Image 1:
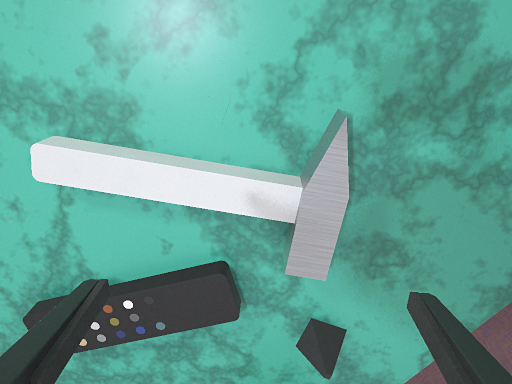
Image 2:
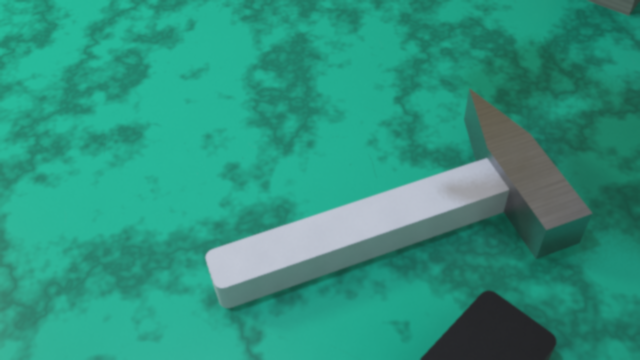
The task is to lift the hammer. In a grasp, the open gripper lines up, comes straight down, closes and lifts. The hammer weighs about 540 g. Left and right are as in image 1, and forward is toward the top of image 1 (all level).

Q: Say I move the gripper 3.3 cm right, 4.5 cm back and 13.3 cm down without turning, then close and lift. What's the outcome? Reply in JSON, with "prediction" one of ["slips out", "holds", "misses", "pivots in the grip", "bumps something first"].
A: {"prediction": "holds"}
